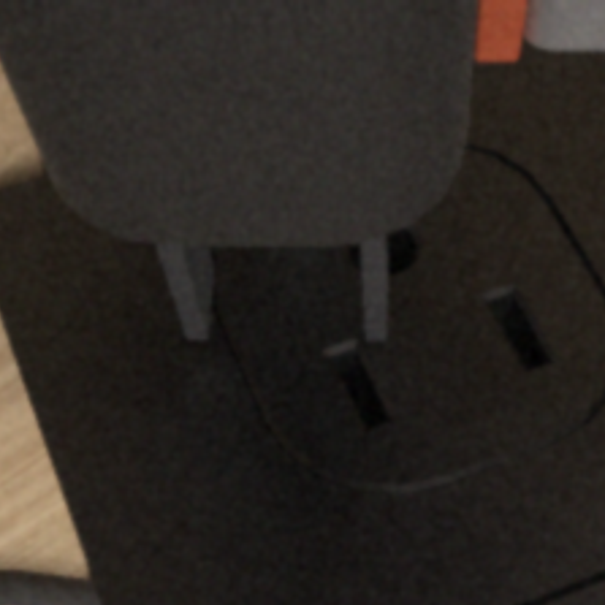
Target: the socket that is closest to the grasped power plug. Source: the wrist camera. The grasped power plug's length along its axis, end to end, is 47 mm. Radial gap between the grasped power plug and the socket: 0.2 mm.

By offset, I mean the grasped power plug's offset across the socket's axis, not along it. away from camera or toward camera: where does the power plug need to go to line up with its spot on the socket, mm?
toward camera, 4.4 mm

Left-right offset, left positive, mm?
8.7 mm

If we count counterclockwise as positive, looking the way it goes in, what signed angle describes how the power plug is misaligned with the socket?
-23°

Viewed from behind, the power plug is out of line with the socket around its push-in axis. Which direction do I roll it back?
Counterclockwise

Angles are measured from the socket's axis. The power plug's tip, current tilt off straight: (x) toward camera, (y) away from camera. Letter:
y
